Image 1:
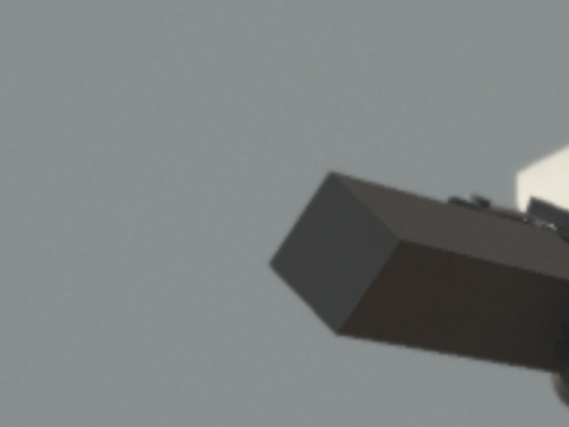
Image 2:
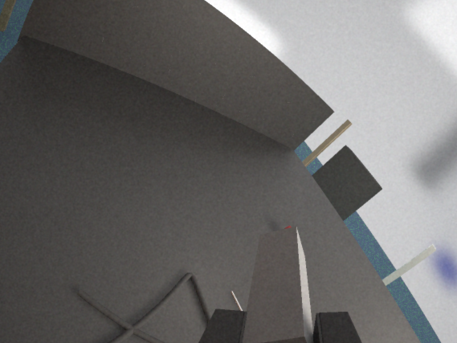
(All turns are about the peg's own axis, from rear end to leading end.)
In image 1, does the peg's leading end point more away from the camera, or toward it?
toward

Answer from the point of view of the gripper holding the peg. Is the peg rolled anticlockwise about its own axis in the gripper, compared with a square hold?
yes

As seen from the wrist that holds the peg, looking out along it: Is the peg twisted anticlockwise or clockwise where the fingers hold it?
anticlockwise

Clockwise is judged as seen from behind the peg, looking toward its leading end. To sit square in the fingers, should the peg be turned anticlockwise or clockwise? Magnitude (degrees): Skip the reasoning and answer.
clockwise, 16°
